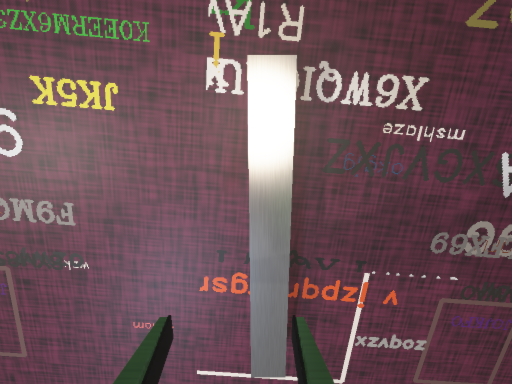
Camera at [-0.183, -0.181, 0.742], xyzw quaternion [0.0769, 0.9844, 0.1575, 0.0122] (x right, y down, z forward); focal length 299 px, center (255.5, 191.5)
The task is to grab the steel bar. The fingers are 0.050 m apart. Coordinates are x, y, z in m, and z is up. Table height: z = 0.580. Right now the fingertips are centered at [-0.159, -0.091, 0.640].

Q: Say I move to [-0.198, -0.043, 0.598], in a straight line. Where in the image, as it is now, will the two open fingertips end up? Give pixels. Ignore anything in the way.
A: [275, 330] and [358, 330]

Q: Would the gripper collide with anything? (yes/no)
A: yes

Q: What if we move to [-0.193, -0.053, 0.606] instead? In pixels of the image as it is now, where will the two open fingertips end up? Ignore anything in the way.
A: [265, 328] and [353, 328]

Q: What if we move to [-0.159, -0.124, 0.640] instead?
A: [152, 258] and [281, 258]

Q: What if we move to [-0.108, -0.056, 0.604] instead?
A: [118, 341] and [204, 341]

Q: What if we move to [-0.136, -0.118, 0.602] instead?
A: [137, 237] and [233, 237]

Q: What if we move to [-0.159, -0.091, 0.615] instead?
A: [186, 288] and [286, 288]

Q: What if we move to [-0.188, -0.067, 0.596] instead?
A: [252, 297] and [339, 297]
